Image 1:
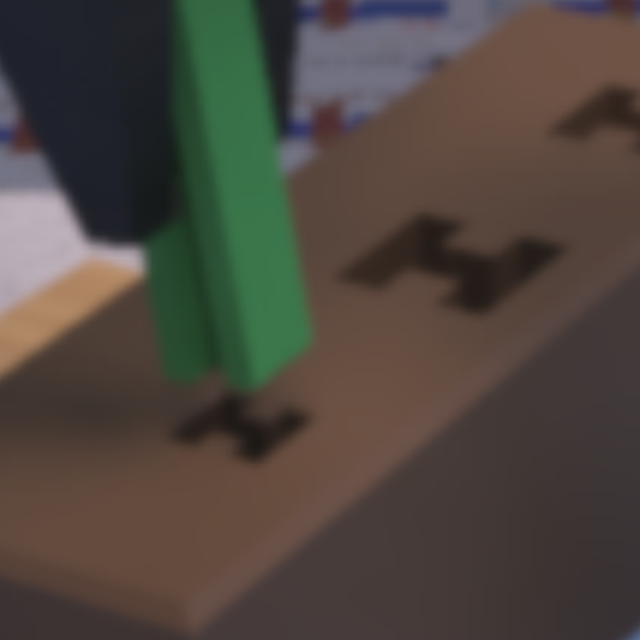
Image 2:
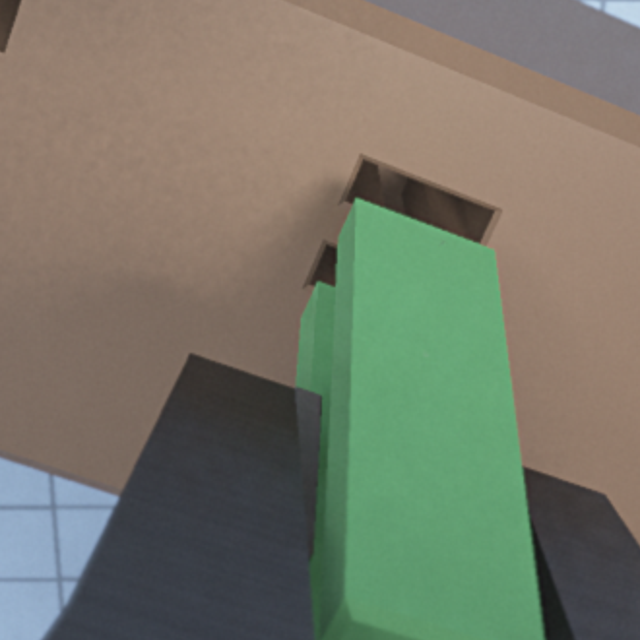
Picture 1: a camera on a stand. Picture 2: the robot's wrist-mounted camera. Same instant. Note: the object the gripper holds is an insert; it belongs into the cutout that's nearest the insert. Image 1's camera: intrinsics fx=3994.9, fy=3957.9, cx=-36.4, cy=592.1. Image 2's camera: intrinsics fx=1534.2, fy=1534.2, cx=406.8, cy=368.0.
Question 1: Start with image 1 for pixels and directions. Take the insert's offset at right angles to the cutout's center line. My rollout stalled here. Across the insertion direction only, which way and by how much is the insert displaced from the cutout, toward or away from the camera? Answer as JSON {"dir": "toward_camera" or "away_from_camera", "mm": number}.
{"dir": "away_from_camera", "mm": 1}
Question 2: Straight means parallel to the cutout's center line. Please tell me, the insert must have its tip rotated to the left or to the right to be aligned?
To the left.
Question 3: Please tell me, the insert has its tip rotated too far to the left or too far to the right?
Too far to the right.
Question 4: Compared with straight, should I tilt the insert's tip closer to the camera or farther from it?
Farther from the camera.
